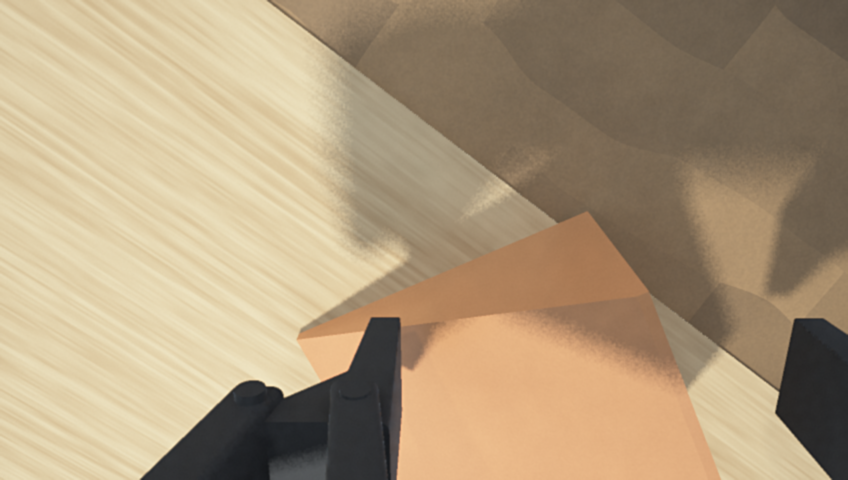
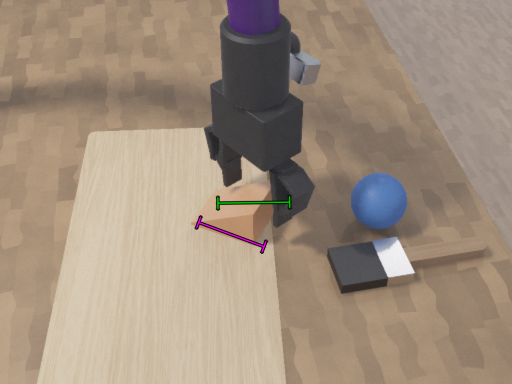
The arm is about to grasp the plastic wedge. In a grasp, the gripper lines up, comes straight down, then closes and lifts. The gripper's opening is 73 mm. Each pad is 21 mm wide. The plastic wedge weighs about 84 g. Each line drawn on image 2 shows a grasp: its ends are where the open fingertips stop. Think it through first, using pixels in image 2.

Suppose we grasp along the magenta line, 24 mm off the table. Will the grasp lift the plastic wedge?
Open fingertips: (198, 222) and (263, 246)
Way in: clear.
Between the pads: nothing. They close 5 mm to the side of it.
Answer: No.
